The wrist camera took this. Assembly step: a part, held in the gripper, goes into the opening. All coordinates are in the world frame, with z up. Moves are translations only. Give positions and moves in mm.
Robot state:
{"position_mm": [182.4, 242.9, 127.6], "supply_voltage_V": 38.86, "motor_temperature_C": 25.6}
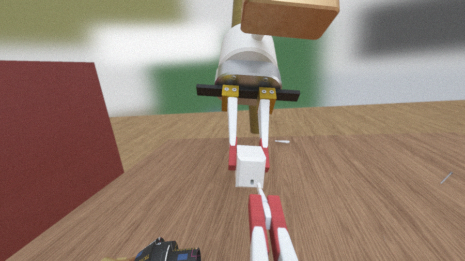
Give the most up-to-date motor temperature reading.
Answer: 25.6 C
